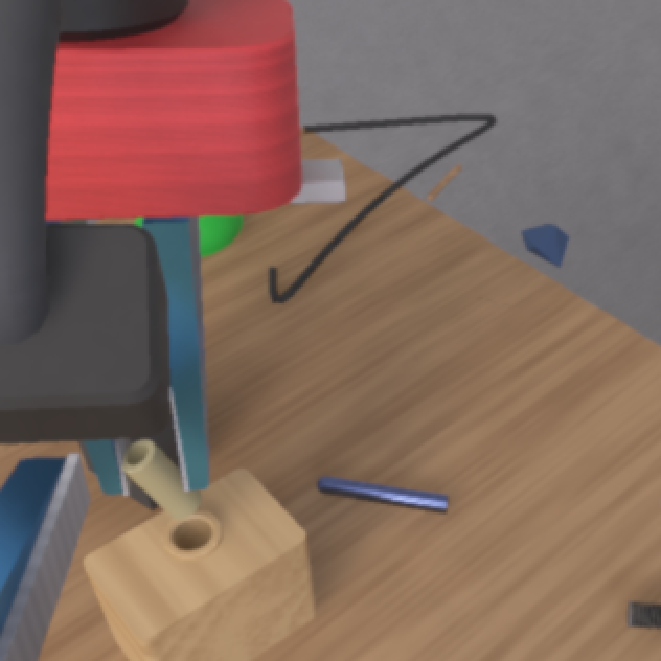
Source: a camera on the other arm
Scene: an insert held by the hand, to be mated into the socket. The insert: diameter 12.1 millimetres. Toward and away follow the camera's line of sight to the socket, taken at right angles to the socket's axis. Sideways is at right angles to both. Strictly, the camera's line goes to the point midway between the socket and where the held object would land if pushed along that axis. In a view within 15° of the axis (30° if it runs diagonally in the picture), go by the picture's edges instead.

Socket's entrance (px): (192, 532)
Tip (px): (185, 503)
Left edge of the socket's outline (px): (172, 538)
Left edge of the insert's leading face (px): (169, 512)
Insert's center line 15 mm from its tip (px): (159, 477)
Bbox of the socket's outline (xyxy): [172, 516, 211, 548]
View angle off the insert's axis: 49°
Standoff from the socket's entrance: 12.7 mm
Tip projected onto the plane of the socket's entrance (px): (191, 527)
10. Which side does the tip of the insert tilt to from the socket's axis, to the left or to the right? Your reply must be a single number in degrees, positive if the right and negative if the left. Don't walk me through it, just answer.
+21
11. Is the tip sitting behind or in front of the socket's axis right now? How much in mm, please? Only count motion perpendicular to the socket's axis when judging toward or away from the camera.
2.2 mm behind
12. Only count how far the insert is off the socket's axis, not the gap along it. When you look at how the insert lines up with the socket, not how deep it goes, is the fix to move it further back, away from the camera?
No
